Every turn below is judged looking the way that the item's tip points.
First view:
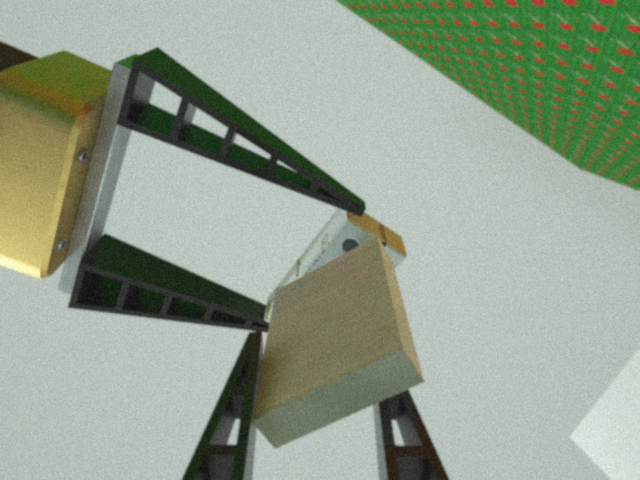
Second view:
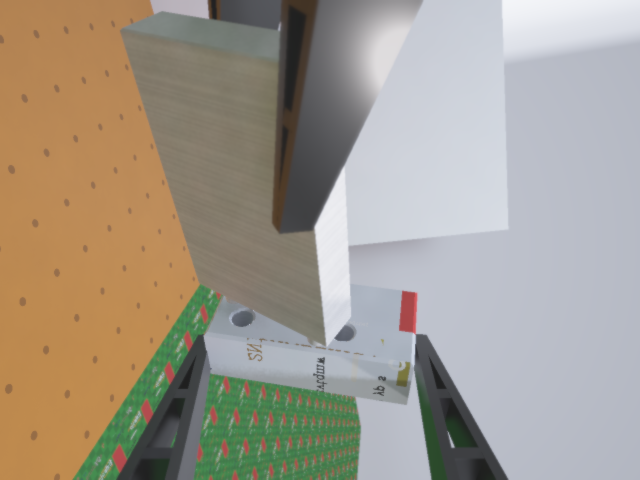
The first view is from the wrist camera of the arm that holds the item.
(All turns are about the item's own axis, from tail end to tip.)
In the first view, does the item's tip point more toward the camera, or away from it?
Away
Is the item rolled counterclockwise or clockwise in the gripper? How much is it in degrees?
31 degrees counterclockwise
